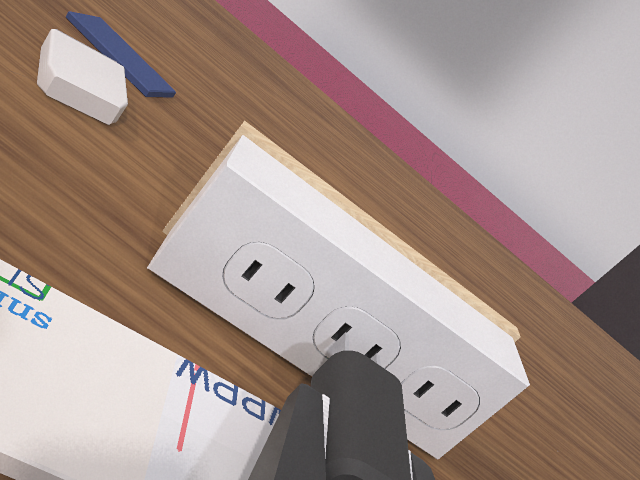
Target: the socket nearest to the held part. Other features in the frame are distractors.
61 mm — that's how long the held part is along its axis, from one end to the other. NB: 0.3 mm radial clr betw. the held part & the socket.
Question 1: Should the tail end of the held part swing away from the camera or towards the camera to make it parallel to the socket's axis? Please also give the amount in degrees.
0°
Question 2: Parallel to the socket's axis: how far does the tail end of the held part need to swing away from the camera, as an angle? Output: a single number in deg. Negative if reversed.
0
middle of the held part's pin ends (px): [356, 349]
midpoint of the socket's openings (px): [356, 342]
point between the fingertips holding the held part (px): [361, 428]
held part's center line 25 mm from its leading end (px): [356, 402]
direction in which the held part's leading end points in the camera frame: [0.04, -0.45, 0.89]
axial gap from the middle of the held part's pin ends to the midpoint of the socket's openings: 3 mm
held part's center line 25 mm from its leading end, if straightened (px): [355, 402]
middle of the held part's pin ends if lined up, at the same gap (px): [356, 349]
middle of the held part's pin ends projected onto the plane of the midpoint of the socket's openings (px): [356, 343]
